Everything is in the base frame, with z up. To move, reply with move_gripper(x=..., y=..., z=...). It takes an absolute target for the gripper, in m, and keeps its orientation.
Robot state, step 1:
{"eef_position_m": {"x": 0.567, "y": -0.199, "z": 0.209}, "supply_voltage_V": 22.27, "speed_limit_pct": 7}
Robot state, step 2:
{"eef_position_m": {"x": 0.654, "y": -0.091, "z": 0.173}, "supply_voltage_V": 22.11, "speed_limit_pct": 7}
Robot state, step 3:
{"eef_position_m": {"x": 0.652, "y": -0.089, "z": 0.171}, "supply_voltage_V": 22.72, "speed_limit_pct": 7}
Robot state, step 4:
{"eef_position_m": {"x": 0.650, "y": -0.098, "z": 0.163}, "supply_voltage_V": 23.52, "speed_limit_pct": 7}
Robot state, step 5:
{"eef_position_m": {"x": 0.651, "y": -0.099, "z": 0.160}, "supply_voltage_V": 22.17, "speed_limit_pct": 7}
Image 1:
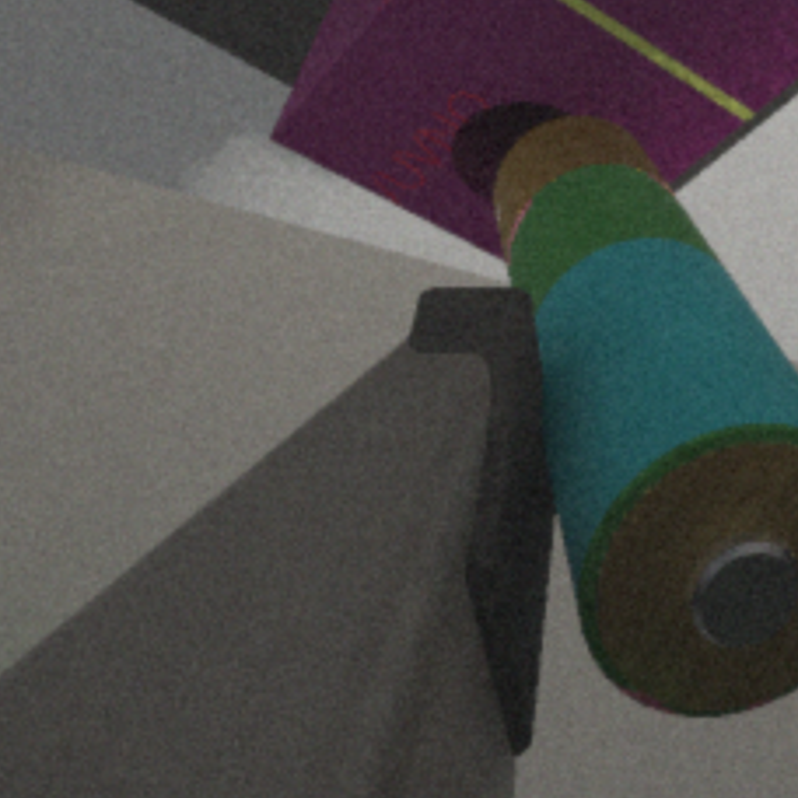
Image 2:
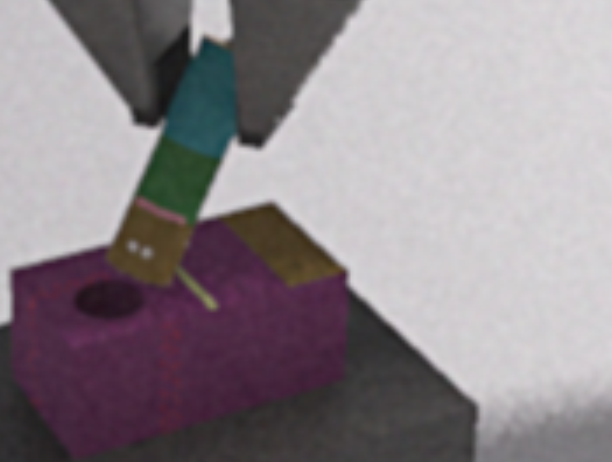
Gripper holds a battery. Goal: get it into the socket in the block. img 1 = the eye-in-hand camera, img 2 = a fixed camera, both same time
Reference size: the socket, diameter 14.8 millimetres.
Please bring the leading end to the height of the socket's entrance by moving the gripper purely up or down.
move_gripper(x=0.651, y=-0.099, z=0.153)
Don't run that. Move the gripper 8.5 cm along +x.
move_gripper(x=0.736, y=-0.099, z=0.160)
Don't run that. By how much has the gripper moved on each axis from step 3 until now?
{"x": -0.001, "y": -0.010, "z": -0.011}
